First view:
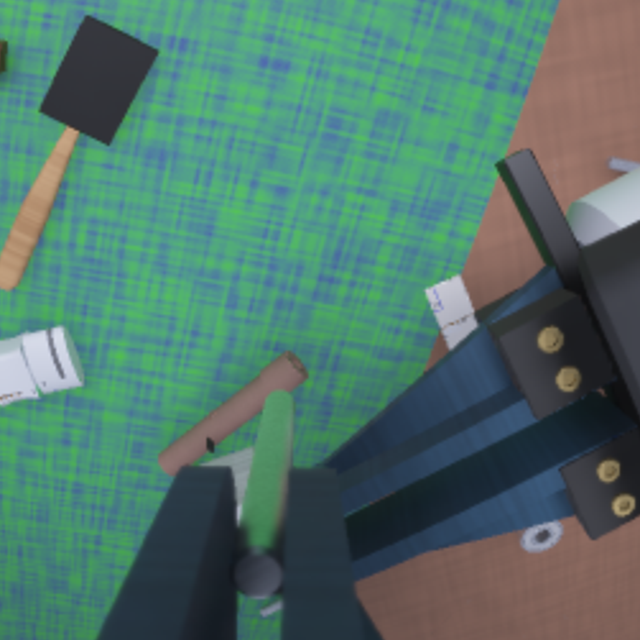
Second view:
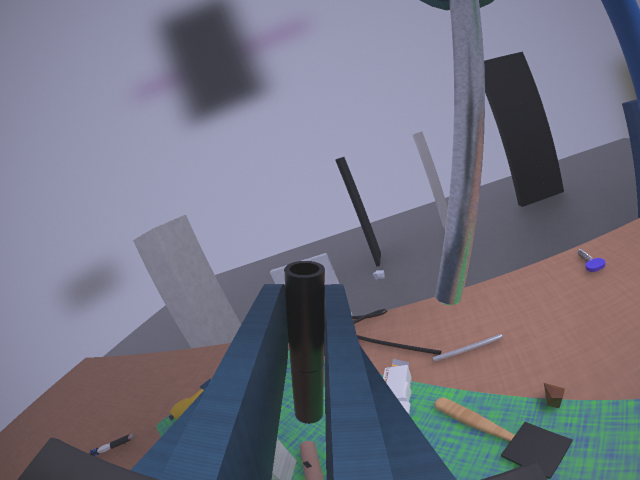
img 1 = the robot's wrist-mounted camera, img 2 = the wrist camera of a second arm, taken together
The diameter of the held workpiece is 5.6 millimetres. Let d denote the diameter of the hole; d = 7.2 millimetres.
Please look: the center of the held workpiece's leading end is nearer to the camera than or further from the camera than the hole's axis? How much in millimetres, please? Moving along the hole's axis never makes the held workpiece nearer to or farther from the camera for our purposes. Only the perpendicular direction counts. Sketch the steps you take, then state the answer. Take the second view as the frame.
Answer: The second view: tip at (447, 299), hole at (304, 268)
The first view: tip at (280, 404), hole at (281, 573)
Let g be the gap along the axis, d the offset away from the second view's camera, and s the offset to the right in the second view
s ≈ 32.0 mm
In the second view it looks -7.4 mm out along the axis: 0.91 g + 0.4 d - 0.1 s = -7.4
In the first view it looks -2.2 mm across the axis (right is positive): -0.93 d - 0.37 s = -2.2
Solving: g = -0.1 mm, d = -10.4 mm
So: Nearer, 10.4 mm
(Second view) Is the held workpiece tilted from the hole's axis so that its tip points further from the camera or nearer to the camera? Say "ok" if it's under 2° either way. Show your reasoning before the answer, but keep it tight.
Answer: If it were straight, the held workpiece would be seen about 62° from end-on
It's seen about 62° from end-on
Its tail end leans 62 - 62 = 0°
So: ok
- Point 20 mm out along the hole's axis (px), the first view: (278, 623)
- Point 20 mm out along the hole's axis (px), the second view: (303, 185)
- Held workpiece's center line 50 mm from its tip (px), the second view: (467, 38)
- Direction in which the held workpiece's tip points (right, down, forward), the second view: [0.00, 0.95, 0.33]
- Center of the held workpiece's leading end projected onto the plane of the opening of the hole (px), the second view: (447, 300)
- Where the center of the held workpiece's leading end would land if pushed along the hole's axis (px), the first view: (280, 404)
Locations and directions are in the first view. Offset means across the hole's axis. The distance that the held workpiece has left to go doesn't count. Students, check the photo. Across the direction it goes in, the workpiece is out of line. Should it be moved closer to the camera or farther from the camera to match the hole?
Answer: Farther
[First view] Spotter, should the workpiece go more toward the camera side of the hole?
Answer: No
